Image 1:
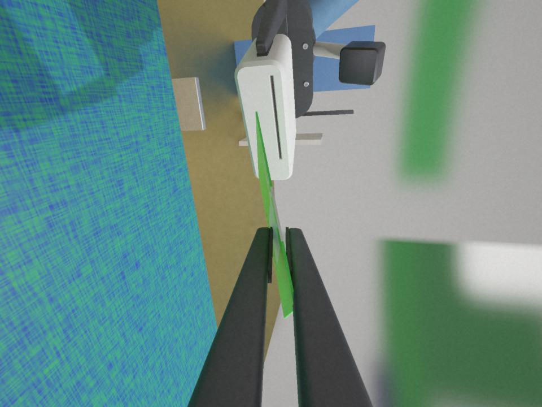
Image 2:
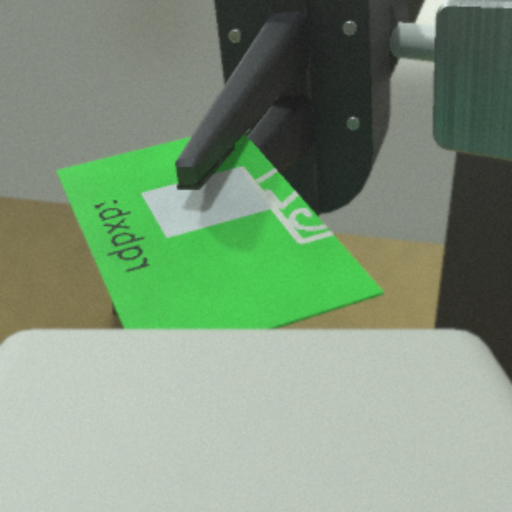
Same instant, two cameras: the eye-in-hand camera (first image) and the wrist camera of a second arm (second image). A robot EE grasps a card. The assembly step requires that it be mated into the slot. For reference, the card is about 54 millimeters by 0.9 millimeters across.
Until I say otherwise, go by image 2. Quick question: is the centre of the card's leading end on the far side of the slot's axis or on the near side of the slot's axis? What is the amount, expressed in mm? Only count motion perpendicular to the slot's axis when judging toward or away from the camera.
far side, 7.4 mm
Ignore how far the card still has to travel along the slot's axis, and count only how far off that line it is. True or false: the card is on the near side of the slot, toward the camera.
False
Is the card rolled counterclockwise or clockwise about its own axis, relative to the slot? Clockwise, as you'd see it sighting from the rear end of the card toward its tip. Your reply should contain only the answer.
clockwise
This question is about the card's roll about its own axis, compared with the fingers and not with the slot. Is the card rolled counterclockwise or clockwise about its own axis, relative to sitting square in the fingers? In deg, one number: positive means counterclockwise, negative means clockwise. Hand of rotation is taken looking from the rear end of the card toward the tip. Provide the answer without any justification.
-1
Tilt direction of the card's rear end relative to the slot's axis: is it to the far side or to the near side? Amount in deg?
near side, 17°
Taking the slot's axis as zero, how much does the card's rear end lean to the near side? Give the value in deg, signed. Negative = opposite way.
17
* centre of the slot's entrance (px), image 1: (276, 122)
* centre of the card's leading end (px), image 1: (257, 148)
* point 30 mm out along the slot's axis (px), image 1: (270, 148)
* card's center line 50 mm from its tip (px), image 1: (273, 232)
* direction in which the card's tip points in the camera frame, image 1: [-0.17, -0.88, 0.44]
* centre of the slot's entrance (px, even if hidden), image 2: (280, 364)
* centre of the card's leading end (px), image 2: (267, 330)
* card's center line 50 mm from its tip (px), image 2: (189, 210)
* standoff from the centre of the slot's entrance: 28.4 mm
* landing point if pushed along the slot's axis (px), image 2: (275, 403)
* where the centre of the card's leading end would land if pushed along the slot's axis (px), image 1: (264, 123)
